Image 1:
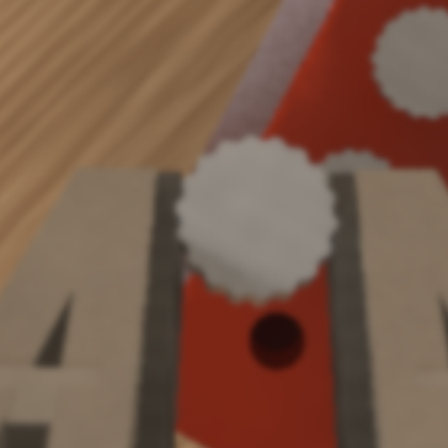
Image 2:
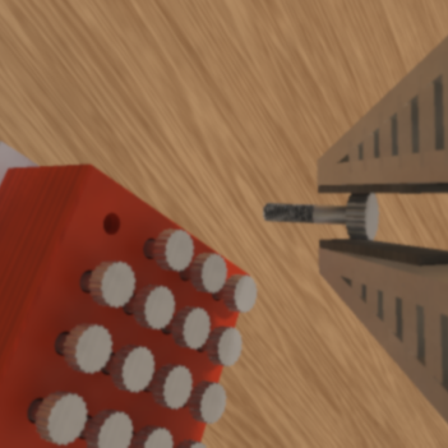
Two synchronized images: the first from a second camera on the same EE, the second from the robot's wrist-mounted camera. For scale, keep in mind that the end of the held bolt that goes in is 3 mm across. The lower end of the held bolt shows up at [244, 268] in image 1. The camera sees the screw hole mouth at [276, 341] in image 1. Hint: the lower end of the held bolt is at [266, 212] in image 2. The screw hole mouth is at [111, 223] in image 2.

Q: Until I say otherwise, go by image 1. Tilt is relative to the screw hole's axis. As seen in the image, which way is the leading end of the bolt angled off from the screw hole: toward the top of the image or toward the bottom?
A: bottom
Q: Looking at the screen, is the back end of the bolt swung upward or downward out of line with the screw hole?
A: upward
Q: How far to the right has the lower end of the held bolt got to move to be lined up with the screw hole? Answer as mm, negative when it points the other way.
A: 2.0
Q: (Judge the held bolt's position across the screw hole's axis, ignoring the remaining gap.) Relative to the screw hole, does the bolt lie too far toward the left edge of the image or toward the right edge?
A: It lies too far toward the left edge.
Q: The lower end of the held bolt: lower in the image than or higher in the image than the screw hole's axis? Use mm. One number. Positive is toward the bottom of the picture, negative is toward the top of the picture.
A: -7.0
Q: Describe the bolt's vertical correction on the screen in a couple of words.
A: Move it down
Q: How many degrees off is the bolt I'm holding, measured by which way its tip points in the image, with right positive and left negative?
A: -2°
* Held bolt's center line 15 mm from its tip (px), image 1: [255, 223]
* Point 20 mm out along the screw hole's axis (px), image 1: [280, 383]
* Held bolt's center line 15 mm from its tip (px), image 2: [358, 215]
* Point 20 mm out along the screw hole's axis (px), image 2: [198, 226]
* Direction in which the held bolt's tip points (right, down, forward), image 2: [-0.91, 0.00, 0.42]
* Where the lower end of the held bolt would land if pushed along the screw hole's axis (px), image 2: [141, 210]
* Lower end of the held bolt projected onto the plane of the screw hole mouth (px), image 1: [247, 235]
